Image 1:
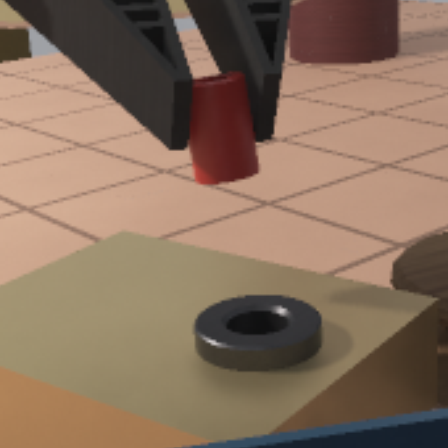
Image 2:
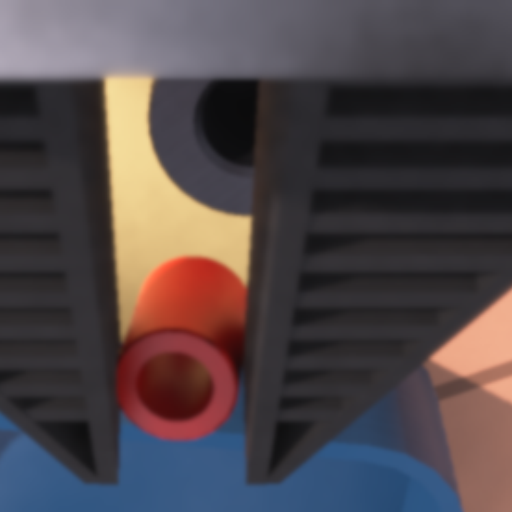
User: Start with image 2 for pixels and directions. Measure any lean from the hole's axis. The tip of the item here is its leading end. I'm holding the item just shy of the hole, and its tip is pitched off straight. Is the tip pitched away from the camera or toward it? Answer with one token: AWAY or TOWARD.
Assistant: AWAY
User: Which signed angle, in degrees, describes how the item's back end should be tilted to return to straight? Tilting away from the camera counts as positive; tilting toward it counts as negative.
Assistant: +5.7°
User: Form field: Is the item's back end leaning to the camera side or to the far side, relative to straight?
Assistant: The back end leans 5.7° to the camera side.
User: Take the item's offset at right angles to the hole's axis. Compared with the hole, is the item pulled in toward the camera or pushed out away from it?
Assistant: Pushed out
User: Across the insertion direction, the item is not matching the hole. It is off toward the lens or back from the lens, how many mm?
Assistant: Back from the lens, 6.3 mm.
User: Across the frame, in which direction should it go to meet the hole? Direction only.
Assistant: right
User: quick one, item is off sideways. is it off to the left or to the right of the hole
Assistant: to the left
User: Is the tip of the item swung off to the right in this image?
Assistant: Yes.
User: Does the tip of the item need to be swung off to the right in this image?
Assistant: No.
